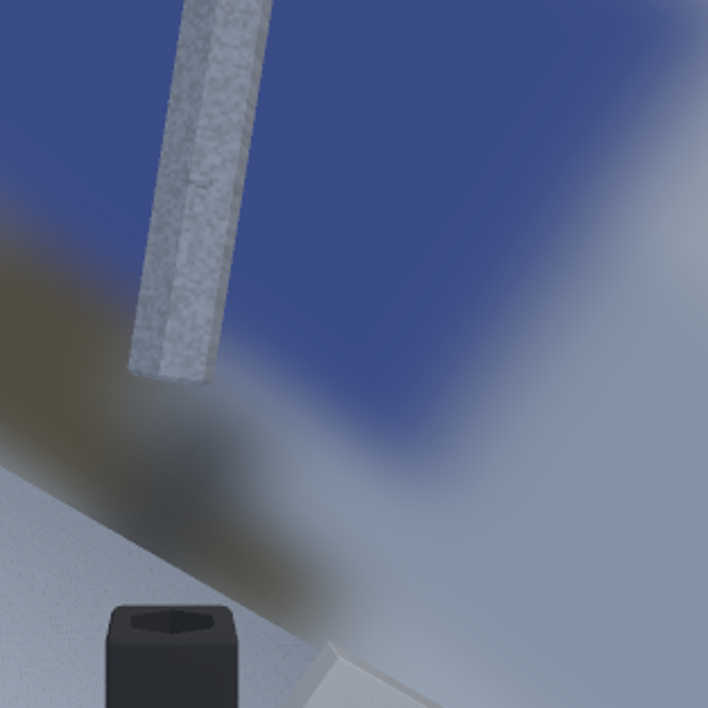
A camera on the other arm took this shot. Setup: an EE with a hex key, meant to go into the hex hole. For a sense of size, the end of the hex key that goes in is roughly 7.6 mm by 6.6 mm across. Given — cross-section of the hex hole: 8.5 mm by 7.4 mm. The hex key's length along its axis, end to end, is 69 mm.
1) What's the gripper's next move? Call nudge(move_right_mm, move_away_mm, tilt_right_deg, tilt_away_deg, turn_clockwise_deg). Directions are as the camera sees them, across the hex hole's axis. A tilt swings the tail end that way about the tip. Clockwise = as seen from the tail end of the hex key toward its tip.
nudge(0.2, 3.6, -9, 0, -15)
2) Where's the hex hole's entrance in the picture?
x=171, y=621
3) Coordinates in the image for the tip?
x=170, y=380
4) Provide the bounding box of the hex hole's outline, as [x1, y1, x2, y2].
[129, 610, 214, 633]
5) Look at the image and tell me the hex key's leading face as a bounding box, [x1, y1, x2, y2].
[134, 374, 205, 385]
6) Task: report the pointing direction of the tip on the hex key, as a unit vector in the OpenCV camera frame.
[-0.15, 0.99, 0.04]
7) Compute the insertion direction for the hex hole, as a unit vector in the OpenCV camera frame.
[0.00, 1.00, 0.04]
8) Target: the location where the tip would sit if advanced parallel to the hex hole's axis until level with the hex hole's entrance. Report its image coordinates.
x=170, y=632
